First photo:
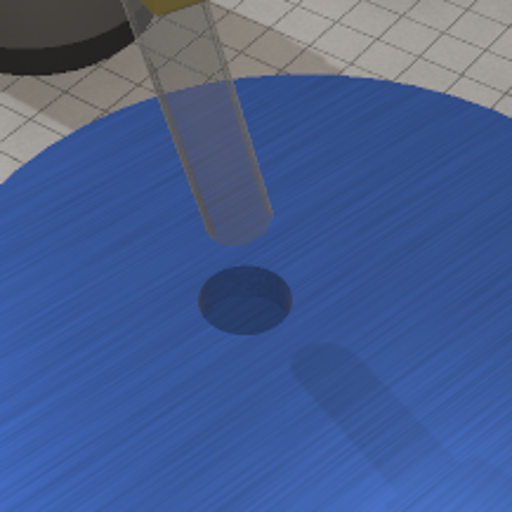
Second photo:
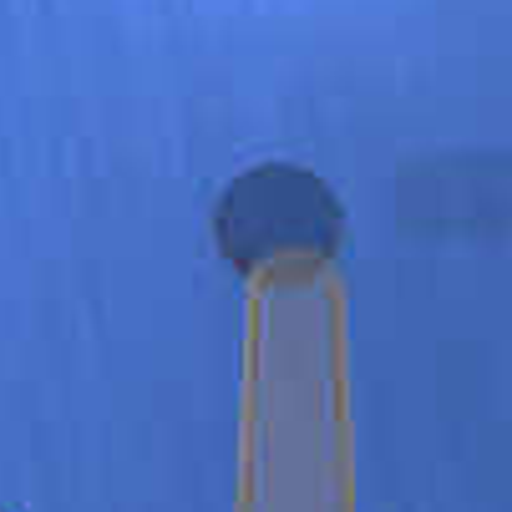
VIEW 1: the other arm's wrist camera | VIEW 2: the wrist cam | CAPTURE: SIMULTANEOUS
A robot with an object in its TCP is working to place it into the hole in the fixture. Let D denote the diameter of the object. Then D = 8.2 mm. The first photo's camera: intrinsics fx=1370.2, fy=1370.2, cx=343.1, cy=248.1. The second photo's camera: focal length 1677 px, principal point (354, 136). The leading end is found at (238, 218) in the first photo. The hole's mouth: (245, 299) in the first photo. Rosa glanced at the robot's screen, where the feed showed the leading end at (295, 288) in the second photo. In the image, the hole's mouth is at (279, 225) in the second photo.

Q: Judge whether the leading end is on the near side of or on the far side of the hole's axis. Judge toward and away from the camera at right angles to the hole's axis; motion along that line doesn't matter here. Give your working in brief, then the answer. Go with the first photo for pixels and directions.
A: The first photo: leading end at (238, 218), hole at (245, 299)
The second photo: leading end at (295, 288), hole at (279, 225)
Let g be the gap along the axis, d the offset away from the first photo's camera, and s the offset to the right in the first photo
s ≈ -0.6 mm
In the first photo it looks 9.7 mm out along the axis: 0.67 g + 0.74 d = 9.7
In the second photo it looks 1.9 mm across the axis (right is positive): -0.91 d + 0.42 s = 1.9
Solving: g = 17.1 mm, d = -2.4 mm
So: Near side
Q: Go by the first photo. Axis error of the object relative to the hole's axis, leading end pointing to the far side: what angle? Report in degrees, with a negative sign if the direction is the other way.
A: +7
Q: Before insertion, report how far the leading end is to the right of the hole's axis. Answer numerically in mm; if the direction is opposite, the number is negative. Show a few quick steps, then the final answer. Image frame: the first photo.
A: Leading end at (238, 218), hole at (245, 299)
Gap along the axis ≈ 17.1 mm
Pushed straight in, it lands at (241, 313)
Its miss has a component of 4.8 px left
Scale that way ≈ 7.76 px/mm
Offset = 4.8 / 7.76 = 0.6 mm
So: -0.6
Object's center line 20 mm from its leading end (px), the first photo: (200, 105)
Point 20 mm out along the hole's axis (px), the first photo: (243, 186)
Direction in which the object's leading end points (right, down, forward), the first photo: [0.15, 0.59, 0.79]
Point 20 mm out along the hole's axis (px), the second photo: (274, 278)
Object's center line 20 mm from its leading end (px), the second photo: (295, 413)
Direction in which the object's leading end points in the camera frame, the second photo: [-0.03, -0.39, 0.92]
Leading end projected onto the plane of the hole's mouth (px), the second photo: (297, 242)
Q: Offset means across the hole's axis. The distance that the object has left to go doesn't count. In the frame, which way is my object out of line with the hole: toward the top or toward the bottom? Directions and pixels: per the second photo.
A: bottom
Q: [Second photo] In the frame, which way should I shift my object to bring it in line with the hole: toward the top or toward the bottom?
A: top
